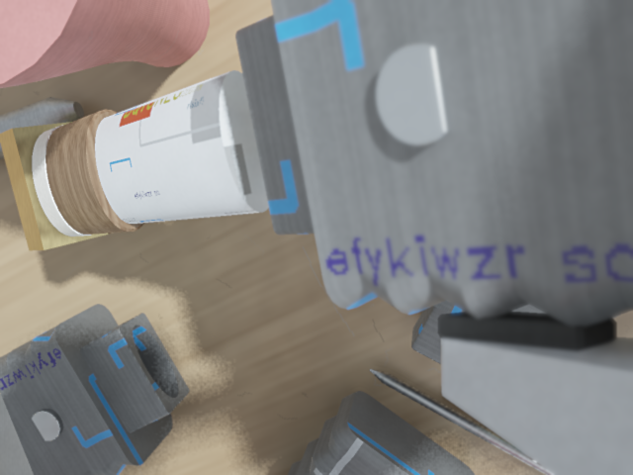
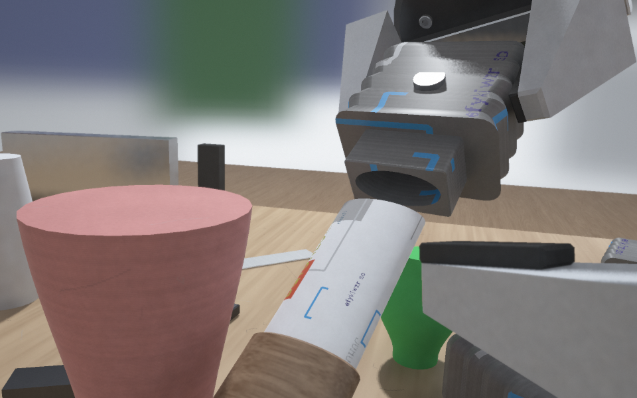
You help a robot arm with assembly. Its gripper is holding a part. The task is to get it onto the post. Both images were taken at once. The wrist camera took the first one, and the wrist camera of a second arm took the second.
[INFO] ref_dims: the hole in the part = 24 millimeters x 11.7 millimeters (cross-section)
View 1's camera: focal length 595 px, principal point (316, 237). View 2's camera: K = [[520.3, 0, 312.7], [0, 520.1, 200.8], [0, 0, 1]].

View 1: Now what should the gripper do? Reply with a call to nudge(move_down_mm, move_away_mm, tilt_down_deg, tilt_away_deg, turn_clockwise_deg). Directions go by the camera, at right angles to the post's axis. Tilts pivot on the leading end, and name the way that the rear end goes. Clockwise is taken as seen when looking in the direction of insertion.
nudge(0.4, -0.4, 0, 0, 0)
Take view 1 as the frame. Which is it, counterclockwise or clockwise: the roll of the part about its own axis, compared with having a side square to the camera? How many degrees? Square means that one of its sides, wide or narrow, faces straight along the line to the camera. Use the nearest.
Clockwise, 3 degrees
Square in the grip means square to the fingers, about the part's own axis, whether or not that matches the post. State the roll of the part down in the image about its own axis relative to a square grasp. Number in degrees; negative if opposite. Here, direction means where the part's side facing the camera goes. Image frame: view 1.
15
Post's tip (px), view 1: (248, 142)
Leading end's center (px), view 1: (294, 129)
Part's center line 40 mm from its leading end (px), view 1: (577, 67)
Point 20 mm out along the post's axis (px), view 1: (343, 121)
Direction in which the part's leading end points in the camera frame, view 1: [-0.71, 0.02, 0.71]
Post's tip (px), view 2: (382, 214)
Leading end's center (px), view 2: (396, 188)
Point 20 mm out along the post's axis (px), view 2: (410, 164)
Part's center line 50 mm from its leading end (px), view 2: (454, 85)
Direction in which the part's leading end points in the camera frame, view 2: [-0.46, 0.67, -0.58]
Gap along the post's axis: 10.1 mm
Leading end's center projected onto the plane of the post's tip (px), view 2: (381, 215)
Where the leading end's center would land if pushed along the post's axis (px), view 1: (250, 139)
